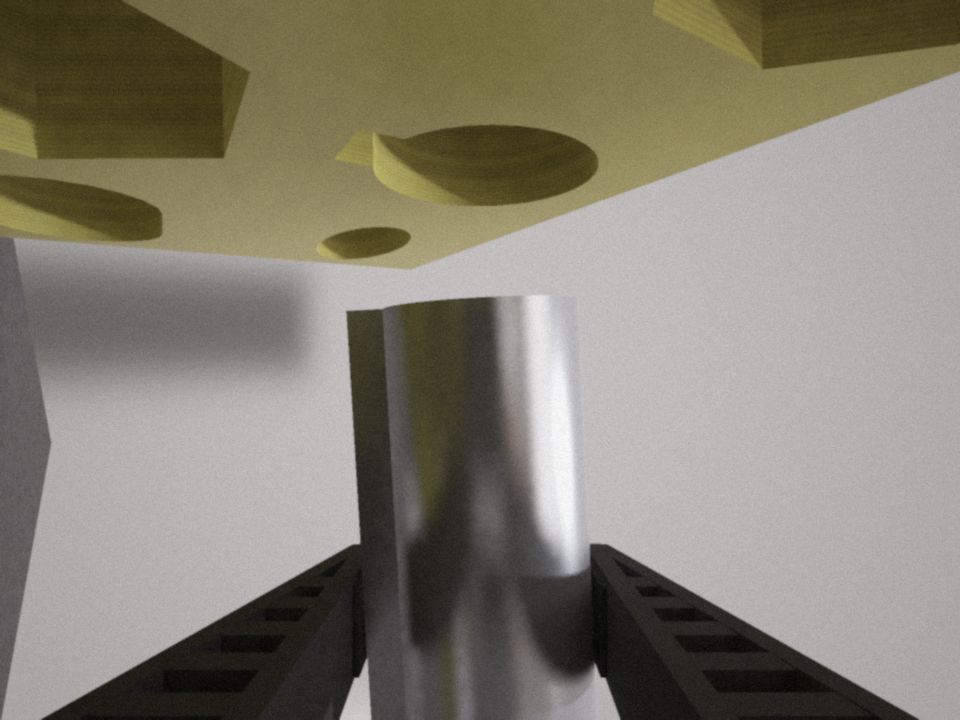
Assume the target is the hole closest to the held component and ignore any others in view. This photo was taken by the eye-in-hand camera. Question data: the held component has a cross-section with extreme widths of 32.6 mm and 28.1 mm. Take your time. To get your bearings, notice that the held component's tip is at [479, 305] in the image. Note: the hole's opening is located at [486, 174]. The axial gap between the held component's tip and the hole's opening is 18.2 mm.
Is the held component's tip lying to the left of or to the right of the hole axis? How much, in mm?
1.2 mm left
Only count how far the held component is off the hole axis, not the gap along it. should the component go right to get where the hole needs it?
yes
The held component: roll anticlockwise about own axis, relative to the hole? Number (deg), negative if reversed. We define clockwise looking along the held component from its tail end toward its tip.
32
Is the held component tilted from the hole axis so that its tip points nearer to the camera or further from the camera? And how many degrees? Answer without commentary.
1° nearer
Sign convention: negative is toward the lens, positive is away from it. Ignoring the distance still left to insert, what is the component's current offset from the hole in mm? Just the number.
2.3
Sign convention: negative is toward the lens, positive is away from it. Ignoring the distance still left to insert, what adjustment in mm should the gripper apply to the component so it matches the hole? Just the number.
-2.3
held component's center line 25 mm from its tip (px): [488, 475]
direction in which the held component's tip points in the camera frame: [-0.05, -1.00, -0.03]
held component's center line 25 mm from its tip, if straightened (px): [482, 477]
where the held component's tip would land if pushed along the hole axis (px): [478, 179]
